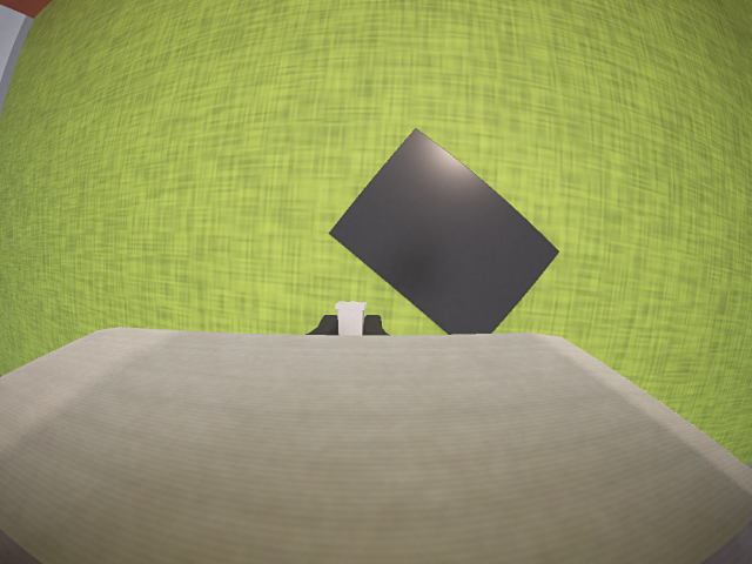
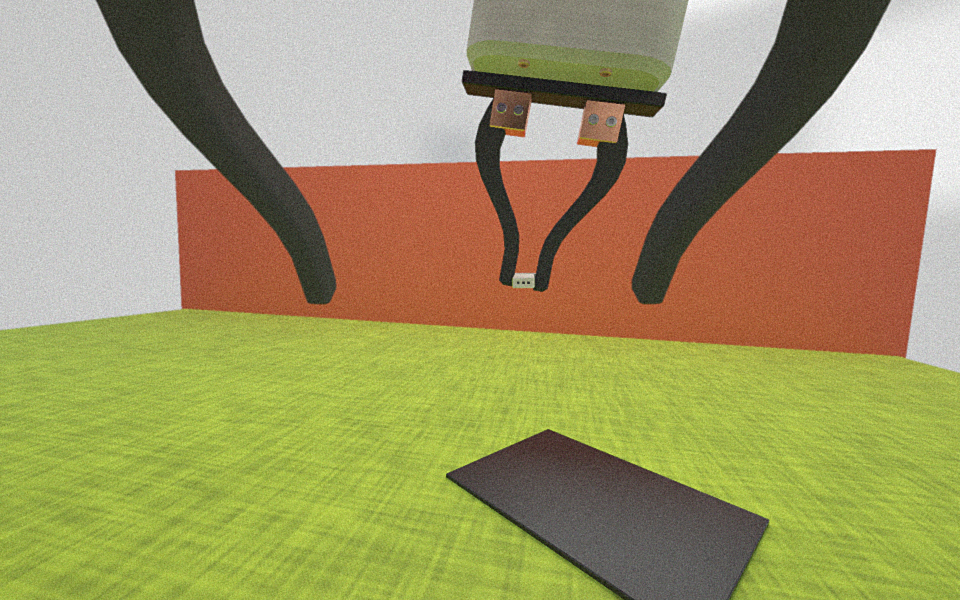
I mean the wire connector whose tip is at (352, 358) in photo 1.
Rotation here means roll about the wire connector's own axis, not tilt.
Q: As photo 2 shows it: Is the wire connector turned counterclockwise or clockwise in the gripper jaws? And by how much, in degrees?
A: Counterclockwise, 10.7°
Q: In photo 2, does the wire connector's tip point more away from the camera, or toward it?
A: Toward
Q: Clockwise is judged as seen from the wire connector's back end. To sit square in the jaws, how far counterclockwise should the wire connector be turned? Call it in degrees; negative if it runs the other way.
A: 10.7
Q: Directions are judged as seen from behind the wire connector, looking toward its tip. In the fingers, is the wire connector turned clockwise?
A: Yes
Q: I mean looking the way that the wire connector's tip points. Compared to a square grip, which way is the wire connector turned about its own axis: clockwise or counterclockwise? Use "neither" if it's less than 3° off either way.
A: Clockwise
